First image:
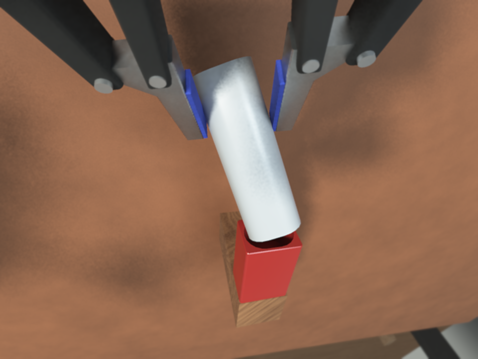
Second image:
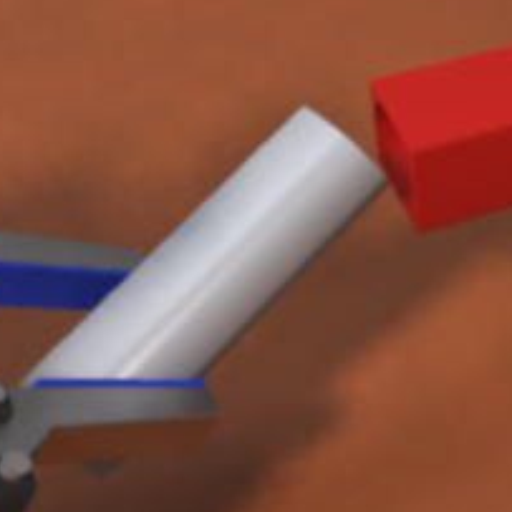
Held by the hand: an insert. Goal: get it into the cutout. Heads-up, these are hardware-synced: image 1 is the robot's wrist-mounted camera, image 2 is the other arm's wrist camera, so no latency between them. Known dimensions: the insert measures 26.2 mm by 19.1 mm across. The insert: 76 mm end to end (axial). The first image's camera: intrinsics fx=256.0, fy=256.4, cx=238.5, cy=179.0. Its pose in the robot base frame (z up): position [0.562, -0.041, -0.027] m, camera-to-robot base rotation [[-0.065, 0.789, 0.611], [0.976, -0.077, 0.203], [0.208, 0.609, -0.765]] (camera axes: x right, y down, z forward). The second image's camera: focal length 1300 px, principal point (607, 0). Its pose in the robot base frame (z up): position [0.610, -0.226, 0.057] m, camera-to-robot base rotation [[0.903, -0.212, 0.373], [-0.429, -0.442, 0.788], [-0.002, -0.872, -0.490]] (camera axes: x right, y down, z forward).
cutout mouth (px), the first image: (268, 232)
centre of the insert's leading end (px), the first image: (274, 228)
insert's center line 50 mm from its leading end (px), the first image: (241, 129)
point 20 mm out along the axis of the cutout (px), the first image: (274, 204)
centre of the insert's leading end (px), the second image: (345, 147)
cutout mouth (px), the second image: (393, 155)
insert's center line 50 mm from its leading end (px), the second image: (163, 329)
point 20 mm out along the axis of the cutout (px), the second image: (301, 180)
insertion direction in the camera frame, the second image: [0.90, -0.21, 0.37]
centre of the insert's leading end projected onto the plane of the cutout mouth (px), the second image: (391, 134)
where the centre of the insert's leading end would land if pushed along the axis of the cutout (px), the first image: (271, 241)
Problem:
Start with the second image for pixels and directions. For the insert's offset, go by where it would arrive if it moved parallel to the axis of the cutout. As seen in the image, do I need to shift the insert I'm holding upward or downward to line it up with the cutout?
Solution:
downward
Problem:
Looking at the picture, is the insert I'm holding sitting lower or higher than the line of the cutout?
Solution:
higher
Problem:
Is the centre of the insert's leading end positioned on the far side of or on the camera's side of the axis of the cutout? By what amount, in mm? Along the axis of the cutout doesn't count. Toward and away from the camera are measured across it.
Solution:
camera's side, 3.9 mm
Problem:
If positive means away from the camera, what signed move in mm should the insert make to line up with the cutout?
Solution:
+3.9 mm
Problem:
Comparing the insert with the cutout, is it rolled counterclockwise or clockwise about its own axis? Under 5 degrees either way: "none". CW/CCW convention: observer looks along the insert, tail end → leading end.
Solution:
clockwise
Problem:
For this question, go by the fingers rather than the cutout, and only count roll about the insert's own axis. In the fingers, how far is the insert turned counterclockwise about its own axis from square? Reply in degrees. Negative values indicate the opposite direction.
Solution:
-1
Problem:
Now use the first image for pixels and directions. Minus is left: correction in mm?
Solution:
-2.1 mm
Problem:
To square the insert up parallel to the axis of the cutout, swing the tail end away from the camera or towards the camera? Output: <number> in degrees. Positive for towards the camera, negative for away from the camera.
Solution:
16
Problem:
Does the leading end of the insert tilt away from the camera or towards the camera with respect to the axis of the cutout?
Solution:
towards
